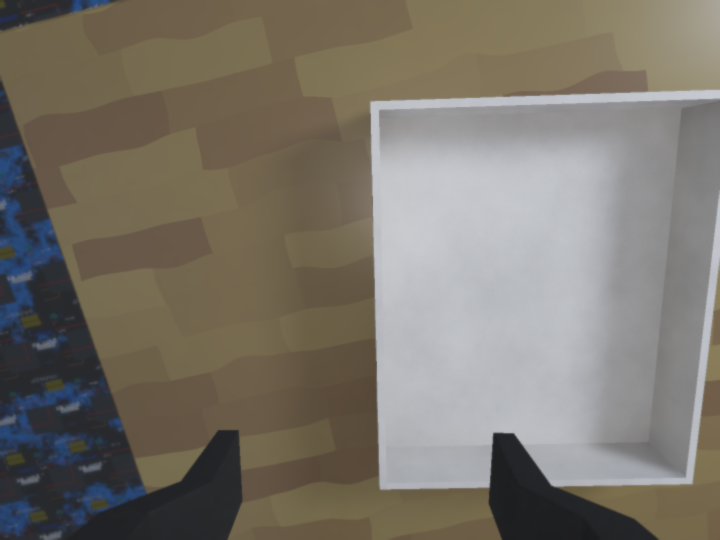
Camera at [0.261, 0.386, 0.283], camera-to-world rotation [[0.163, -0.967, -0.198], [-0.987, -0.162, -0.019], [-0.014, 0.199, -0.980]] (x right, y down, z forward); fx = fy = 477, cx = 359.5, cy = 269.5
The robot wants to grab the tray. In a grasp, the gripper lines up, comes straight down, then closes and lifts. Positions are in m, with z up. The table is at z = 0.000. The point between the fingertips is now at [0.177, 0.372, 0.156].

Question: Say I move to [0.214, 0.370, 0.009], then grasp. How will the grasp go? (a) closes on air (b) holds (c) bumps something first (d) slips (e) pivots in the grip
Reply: b

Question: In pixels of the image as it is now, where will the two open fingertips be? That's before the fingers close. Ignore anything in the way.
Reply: [315, 258] and [442, 259]
